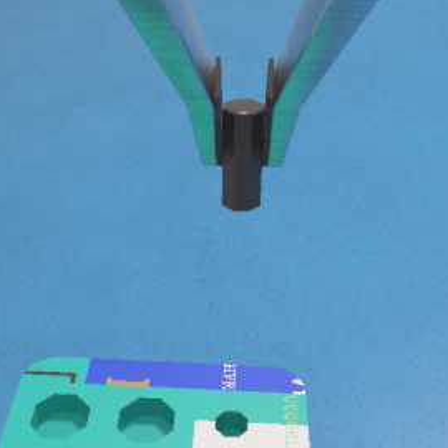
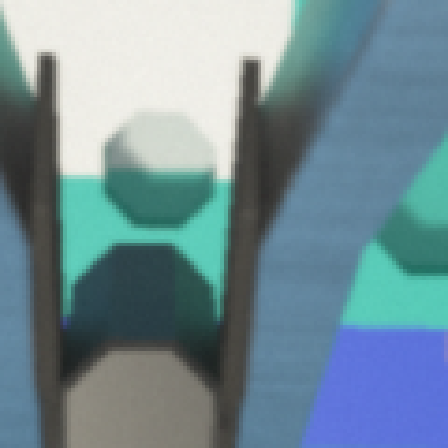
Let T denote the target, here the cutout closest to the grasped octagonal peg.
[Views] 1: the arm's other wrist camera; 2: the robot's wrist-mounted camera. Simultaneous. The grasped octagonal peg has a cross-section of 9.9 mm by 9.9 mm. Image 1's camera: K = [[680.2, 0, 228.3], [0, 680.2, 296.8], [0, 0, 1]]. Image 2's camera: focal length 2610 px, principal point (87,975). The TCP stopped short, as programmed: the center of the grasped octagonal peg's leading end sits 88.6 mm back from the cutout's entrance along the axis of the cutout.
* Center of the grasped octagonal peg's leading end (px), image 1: (241,203)
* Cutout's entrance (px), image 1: (231,423)
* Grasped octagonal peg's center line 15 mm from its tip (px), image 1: (242,148)
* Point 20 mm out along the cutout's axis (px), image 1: (234,385)
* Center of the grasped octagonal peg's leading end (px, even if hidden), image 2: (142,313)
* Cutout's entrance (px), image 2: (159,170)
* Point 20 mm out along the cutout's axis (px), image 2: (153,188)
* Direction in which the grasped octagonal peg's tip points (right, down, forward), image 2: [0.02, -0.48, 0.88]
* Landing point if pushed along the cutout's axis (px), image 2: (169,194)
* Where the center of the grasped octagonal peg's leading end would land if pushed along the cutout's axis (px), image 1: (228,418)

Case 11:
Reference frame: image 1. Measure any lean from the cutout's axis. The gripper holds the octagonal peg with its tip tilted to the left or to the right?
The tip is tilted to the right.

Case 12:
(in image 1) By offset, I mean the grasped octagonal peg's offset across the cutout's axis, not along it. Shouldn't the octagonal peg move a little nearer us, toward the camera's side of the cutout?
Yes

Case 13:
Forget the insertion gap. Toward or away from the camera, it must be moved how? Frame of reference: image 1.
Toward the camera

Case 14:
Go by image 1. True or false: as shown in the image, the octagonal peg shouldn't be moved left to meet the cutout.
True

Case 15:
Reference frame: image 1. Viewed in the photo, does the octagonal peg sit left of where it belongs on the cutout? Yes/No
Yes

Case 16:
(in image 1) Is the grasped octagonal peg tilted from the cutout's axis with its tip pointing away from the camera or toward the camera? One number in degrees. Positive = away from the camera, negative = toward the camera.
-7

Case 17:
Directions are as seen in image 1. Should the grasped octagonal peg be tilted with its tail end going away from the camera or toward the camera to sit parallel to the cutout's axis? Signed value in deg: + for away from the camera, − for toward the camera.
-7

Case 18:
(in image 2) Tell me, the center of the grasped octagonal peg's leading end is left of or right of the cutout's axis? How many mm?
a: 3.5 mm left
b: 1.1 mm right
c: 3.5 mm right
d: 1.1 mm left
b

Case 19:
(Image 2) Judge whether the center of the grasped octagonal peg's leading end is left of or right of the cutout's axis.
Right

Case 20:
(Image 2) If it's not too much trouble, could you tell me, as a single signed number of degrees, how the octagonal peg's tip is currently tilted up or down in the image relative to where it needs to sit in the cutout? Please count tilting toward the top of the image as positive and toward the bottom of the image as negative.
+7°

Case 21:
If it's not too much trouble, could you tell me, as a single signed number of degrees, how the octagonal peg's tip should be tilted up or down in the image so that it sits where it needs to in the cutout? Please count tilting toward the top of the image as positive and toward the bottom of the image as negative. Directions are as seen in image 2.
-7°
